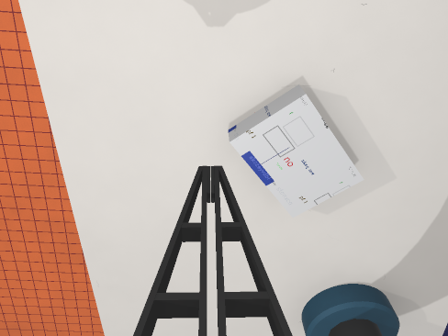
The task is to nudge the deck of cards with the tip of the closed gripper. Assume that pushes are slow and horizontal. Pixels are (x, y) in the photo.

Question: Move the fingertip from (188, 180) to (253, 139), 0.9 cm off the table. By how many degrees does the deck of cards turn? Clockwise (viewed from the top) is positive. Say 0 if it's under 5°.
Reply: 15
